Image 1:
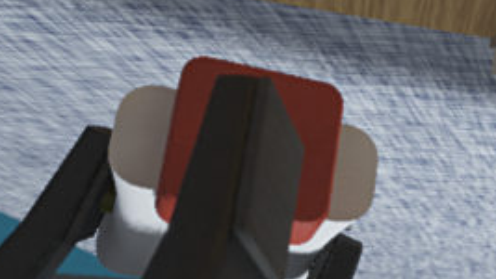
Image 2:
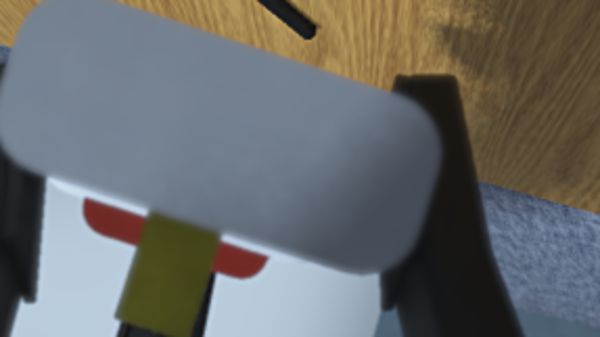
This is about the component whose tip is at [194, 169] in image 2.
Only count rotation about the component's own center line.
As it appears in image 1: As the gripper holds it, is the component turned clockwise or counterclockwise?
Counterclockwise
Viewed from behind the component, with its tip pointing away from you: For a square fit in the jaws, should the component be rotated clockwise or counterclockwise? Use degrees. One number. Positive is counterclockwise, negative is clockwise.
+17
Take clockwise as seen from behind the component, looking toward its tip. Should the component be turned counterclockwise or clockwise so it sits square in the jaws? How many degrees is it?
17° counterclockwise
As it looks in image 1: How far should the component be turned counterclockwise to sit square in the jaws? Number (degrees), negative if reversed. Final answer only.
-17
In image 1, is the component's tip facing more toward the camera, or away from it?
Toward
